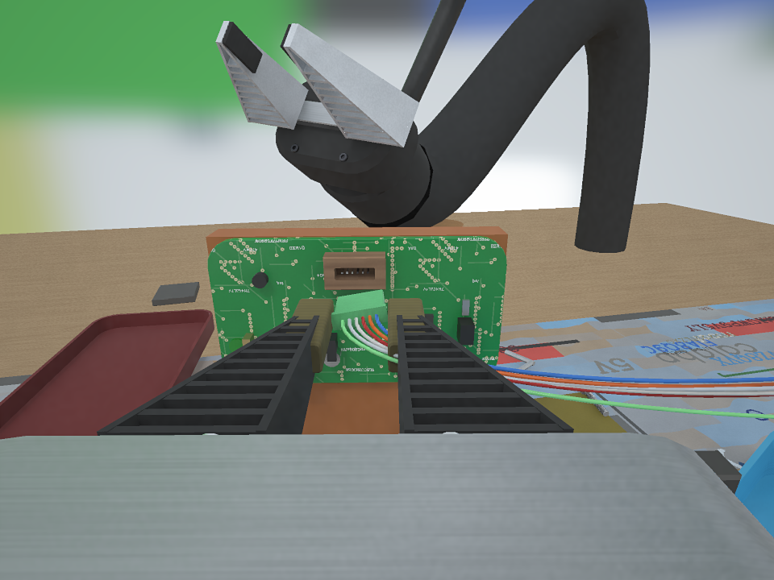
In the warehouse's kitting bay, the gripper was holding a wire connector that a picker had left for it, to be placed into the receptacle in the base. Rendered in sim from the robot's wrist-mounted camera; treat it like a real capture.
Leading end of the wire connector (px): [361, 299]
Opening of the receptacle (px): [354, 274]
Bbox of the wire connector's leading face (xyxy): [337, 289, 385, 309]
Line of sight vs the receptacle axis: 19 deg
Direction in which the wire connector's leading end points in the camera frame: [-0.02, -0.31, 0.95]
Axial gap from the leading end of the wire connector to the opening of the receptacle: 2.58 cm
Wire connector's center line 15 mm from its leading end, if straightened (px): [359, 317]
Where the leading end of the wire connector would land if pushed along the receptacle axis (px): [364, 274]
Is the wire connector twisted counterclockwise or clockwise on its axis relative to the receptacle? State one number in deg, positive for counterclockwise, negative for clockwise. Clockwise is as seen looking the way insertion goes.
9
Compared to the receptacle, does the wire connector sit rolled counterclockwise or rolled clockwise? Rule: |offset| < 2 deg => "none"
Counterclockwise
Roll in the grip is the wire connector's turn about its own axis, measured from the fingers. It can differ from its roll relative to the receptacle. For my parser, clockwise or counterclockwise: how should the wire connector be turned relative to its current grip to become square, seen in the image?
clockwise
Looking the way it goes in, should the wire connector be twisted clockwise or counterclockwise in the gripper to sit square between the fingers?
It should be twisted clockwise in the gripper.
